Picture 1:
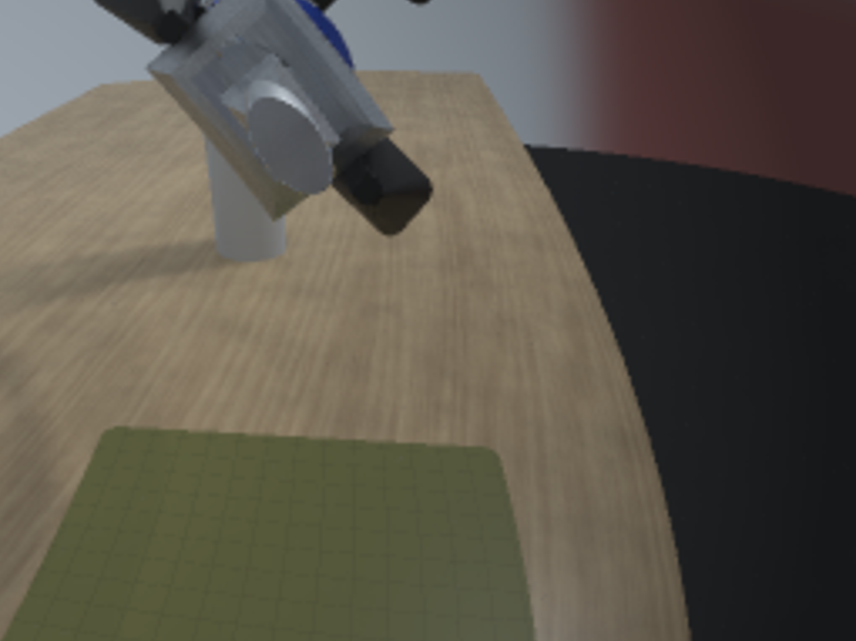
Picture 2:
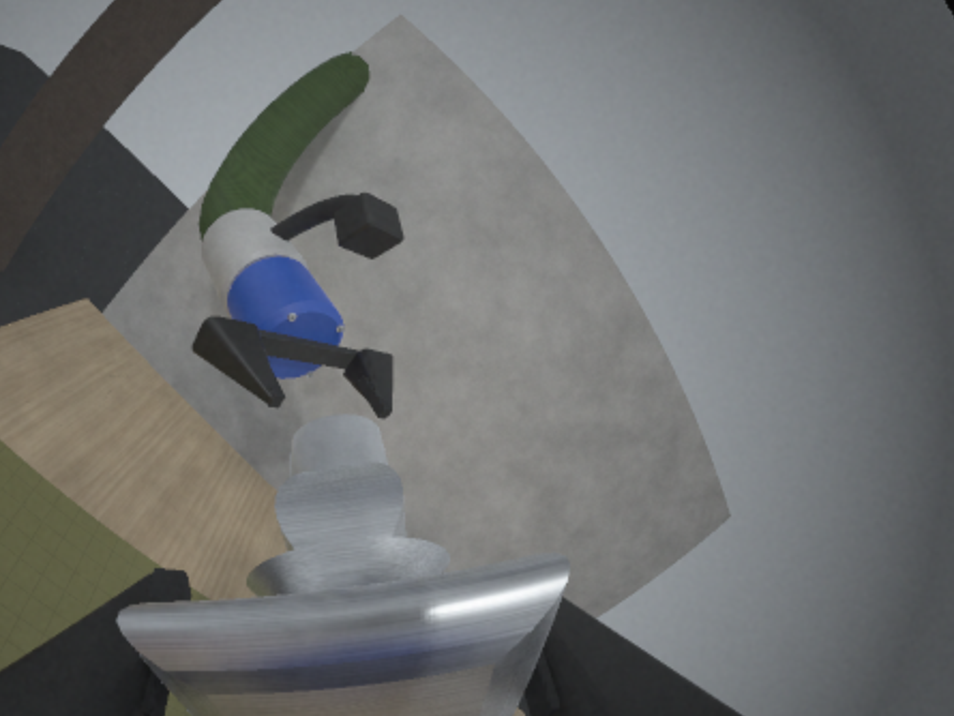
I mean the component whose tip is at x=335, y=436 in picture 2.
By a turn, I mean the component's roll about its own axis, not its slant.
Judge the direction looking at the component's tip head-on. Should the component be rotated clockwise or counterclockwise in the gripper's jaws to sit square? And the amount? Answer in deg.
13 degrees counterclockwise
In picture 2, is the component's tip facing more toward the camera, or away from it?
away
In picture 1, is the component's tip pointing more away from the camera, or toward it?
toward
